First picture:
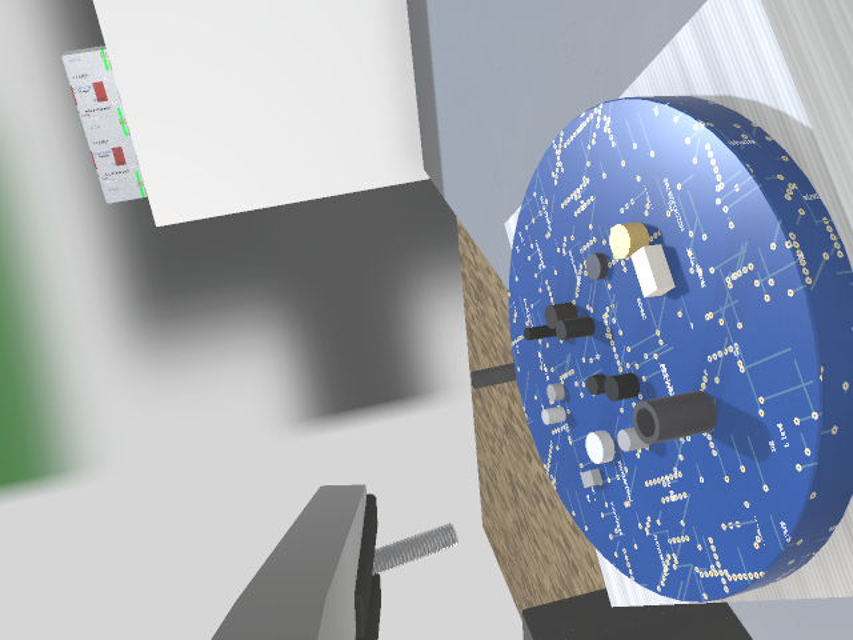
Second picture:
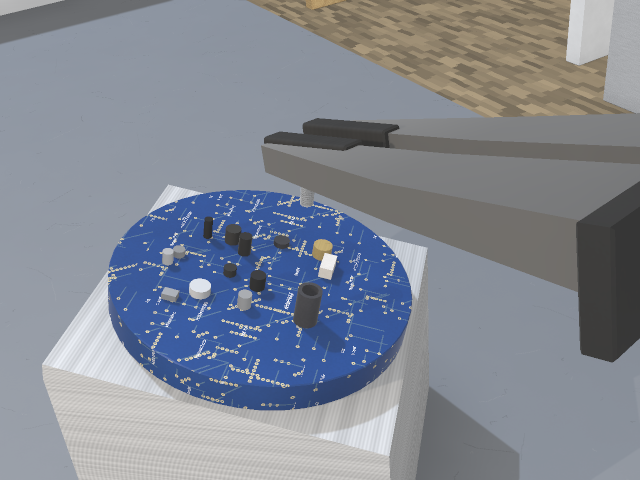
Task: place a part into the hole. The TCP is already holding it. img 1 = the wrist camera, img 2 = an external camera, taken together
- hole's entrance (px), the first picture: (645, 422)
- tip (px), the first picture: (453, 533)
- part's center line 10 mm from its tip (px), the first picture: (398, 553)
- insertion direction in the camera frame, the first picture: [0.93, -0.12, 0.36]
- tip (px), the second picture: (306, 203)
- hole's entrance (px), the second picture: (310, 290)
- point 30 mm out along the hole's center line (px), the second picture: (324, 214)
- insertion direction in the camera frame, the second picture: [-0.15, 0.80, 0.58]
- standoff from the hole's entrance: 40 mm
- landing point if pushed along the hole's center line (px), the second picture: (289, 308)
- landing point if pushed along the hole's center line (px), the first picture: (651, 487)

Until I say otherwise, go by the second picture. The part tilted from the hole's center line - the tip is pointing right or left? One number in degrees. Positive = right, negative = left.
+4.4

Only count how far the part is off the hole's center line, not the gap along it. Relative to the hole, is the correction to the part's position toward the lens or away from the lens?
Away from the lens

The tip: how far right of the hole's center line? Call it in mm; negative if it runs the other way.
-6

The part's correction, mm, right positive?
6 mm
